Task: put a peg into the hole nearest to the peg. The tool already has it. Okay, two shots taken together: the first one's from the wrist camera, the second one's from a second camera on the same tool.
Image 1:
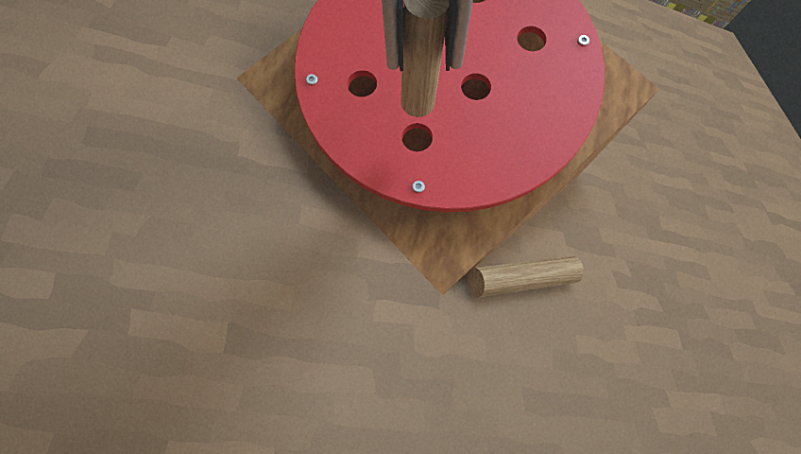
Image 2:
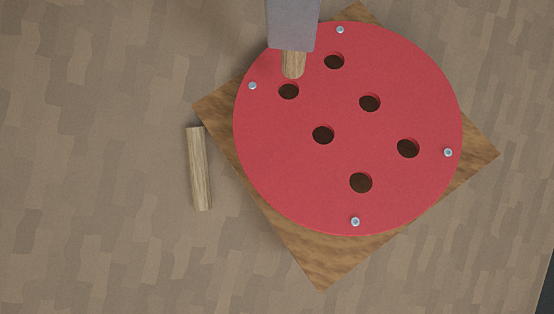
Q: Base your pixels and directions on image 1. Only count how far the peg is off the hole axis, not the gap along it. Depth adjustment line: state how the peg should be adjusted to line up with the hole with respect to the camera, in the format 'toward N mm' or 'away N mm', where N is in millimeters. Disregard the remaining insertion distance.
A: toward 2.0 mm
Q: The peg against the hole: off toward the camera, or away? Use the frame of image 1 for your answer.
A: away
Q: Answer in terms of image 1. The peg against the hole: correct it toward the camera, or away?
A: toward the camera
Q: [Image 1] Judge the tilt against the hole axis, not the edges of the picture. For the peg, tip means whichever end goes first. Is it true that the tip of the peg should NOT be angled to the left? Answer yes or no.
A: yes
